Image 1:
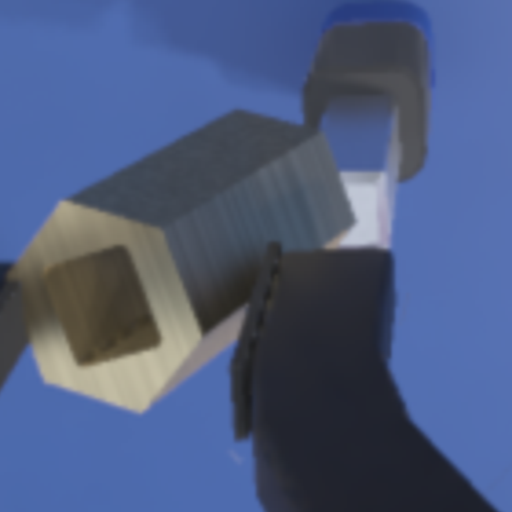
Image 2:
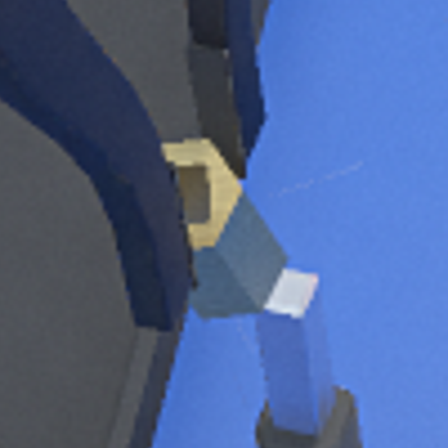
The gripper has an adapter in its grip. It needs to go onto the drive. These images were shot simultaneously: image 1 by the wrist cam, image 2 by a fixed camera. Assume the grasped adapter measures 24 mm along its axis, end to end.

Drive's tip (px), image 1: (346, 215)
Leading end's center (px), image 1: (272, 196)
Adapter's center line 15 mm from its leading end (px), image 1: (171, 261)
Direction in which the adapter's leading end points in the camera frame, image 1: [0.36, -0.16, 0.92]
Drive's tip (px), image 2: (285, 286)
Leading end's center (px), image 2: (230, 266)
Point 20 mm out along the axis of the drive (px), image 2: (267, 176)
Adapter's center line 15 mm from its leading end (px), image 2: (198, 223)
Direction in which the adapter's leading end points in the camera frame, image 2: [0.14, 0.23, 0.96]
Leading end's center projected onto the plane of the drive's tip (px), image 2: (237, 310)
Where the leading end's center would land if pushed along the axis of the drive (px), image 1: (282, 165)
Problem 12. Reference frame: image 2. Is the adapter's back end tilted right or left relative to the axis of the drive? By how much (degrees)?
10° left
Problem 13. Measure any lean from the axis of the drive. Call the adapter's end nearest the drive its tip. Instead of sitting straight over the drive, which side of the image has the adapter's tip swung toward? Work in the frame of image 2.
Right
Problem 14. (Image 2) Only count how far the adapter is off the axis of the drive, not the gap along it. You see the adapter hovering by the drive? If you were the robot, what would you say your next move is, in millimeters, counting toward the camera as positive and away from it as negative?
-2.3 mm
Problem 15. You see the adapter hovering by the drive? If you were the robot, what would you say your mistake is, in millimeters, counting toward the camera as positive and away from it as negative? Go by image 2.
+2.3 mm
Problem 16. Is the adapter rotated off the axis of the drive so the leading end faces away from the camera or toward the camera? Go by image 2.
Away
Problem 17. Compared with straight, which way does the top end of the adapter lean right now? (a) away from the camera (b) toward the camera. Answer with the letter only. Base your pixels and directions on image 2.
b
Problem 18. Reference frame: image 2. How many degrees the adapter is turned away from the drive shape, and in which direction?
19° counterclockwise
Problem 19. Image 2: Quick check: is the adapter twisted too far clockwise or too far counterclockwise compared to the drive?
counterclockwise
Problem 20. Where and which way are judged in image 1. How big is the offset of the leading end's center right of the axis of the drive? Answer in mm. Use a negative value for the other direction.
-5.7
